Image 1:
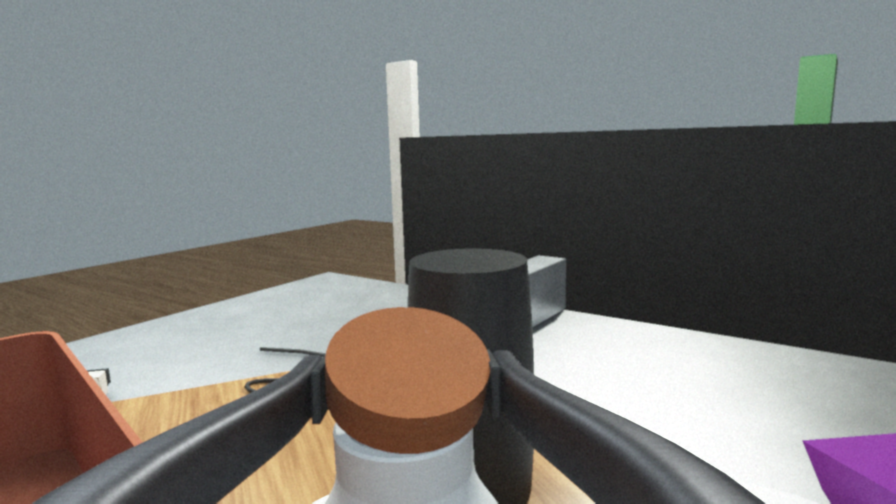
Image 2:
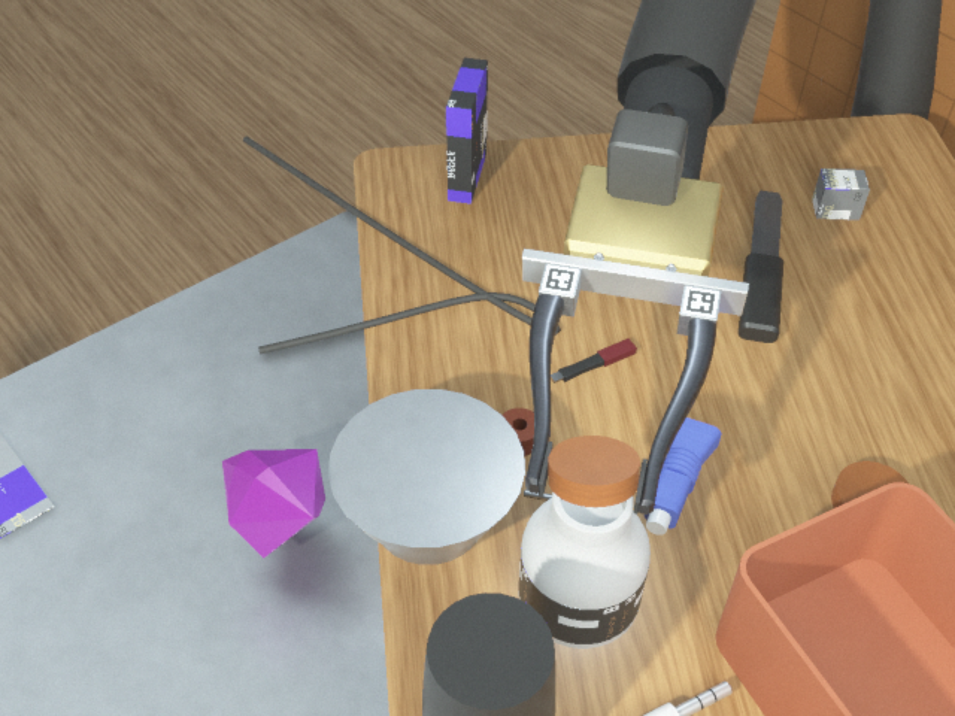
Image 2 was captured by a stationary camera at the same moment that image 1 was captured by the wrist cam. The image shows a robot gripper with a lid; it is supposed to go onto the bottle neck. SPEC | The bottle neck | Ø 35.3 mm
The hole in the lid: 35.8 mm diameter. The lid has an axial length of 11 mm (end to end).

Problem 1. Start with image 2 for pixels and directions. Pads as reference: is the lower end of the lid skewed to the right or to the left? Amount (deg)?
right, 6°
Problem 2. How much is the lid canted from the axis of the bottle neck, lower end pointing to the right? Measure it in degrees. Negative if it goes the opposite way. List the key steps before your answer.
Lower end at (593, 481)
10 mm back along its center line: (593, 462)
If it were straight, that would be at (595, 467)
The difference has a component of 2.3 px to the left
At about 2.37 px/mm, that's 2.3 / 2.37 = 1.0 mm
Its top leans asin(1.0 / 10) = 6° that way, so its lower end points to the right
=> +6
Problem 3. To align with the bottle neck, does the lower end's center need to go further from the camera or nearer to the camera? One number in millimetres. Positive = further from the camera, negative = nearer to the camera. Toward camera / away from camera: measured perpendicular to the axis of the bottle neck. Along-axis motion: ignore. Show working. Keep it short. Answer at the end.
Image 2: lower end at (593, 481), bottle neck at (593, 498)
Image 1: lower end at (405, 390), bottle neck at (403, 421)
Let g be the gap along the axis, d the offset away from image 2's camera, and s the offset to the right in image 2
s ≈ -0.9 mm
In image 2 it looks 7.1 mm out along the axis: 0.58 g + 0.82 d = 7.1
In image 1 it looks 7.1 mm out along the axis: 0.88 g - 0.47 d = 7.1
Solving: g = 9.2 mm, d = 2.1 mm
=> -2.1
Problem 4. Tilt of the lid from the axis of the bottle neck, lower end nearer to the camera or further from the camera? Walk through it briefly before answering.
If it were straight, the lid would be seen about 36° from end-on
It's seen about 56° from end-on
Its top leans 56 - 36 = 20° further from the camera, so its lower end points nearer to the camera
=> nearer
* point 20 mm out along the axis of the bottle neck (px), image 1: (400, 346)
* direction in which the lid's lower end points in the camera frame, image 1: [-0.10, 0.86, 0.51]
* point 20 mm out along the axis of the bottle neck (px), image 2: (597, 471)
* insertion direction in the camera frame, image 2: [-0.01, 0.66, 0.75]
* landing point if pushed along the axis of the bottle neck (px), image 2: (591, 493)
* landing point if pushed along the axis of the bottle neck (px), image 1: (407, 425)
